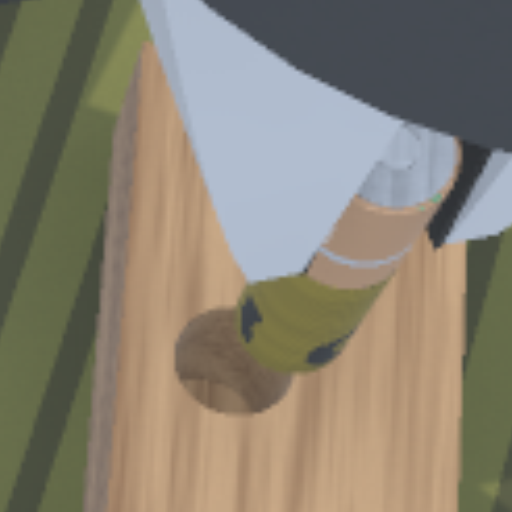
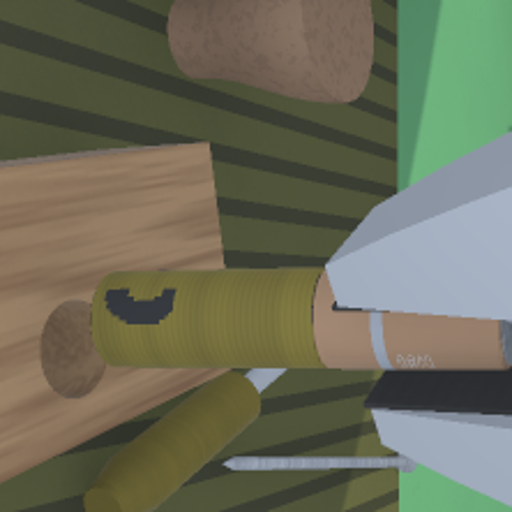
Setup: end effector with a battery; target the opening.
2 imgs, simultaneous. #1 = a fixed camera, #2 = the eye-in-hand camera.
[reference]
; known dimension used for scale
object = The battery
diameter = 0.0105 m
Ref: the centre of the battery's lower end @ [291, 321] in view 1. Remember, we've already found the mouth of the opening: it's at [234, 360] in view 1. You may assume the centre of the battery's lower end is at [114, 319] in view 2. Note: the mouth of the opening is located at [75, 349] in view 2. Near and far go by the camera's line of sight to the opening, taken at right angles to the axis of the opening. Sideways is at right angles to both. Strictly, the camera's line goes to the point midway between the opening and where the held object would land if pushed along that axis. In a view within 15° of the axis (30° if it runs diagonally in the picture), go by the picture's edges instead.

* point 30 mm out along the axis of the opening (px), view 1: [303, 215]
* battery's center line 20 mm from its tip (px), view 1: [334, 250]
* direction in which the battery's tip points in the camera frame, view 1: [0.06, 0.26, 0.96]
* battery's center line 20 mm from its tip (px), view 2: [285, 318]
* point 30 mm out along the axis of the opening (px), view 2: [308, 353]
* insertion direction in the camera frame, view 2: [-0.93, -0.01, 0.37]
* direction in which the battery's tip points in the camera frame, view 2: [-0.97, 0.00, 0.24]
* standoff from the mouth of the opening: 7 mm
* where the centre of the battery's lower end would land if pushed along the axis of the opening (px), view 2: [62, 319]
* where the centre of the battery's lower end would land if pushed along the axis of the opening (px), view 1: [275, 353]
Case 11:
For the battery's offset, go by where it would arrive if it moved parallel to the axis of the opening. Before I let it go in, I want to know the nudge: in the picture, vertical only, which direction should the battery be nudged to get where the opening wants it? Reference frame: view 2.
Down
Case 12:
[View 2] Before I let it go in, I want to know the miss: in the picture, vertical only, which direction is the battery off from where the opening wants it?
Up
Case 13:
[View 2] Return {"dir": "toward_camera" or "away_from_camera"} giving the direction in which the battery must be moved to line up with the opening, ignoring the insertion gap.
{"dir": "away_from_camera"}
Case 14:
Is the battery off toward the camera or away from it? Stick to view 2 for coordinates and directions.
toward
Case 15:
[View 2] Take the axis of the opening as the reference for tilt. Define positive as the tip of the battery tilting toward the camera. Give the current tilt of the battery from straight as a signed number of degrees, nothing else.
8
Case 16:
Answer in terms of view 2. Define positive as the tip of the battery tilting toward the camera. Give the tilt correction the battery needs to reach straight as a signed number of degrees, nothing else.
-8
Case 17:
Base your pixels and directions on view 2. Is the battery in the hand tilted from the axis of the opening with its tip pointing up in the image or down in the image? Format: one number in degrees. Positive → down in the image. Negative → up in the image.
1
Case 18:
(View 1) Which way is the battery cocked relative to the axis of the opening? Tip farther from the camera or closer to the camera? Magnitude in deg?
7° farther
